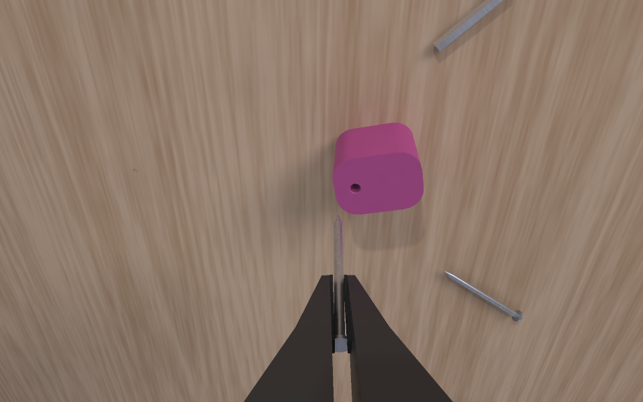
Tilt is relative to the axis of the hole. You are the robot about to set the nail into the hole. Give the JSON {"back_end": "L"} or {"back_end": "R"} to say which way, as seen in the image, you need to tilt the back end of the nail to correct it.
{"back_end": "L"}
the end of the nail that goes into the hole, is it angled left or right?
left
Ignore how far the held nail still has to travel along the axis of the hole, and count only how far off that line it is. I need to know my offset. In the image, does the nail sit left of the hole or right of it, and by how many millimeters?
Left of it, 6.4 mm
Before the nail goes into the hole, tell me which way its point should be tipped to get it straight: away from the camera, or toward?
Away
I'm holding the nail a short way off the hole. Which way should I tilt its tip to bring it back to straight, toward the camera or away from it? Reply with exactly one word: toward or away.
away
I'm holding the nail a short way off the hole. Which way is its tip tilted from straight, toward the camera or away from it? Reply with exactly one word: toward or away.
toward
